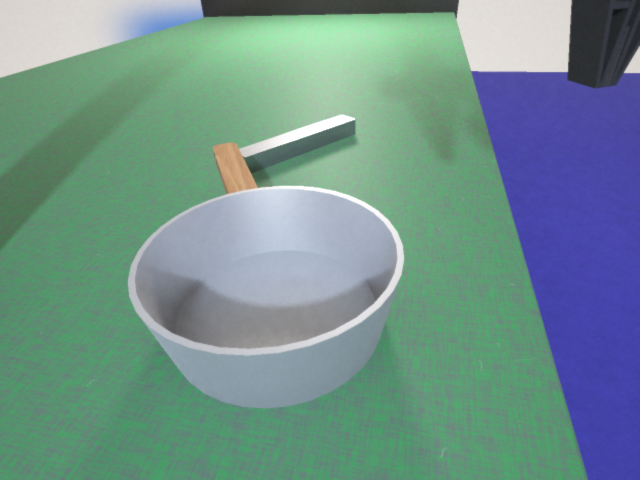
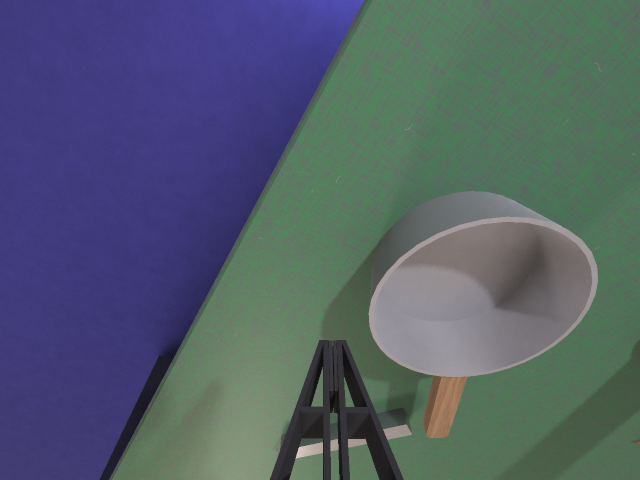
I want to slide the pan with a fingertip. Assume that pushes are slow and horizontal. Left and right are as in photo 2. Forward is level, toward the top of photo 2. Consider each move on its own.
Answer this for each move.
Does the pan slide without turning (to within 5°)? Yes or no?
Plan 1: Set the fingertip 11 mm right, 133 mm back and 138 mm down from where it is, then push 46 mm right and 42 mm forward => No
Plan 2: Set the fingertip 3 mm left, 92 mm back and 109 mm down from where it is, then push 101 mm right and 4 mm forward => Yes
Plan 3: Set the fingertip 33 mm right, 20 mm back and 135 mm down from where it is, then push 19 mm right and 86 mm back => No
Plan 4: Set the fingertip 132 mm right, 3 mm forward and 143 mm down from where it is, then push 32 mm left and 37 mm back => No
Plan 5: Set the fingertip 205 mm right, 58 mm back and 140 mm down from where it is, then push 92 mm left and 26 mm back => Yes
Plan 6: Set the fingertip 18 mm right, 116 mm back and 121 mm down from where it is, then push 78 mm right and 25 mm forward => Yes
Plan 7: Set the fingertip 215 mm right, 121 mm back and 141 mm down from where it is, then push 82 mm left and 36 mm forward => No
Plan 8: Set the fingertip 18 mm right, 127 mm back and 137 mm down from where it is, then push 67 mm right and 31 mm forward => Yes
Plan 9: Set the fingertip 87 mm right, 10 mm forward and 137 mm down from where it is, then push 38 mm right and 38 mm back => No
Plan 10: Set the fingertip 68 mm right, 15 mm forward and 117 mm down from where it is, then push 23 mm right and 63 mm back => Yes
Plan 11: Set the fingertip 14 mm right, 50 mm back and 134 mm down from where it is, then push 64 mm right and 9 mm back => No
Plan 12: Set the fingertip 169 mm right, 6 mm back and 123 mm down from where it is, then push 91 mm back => No
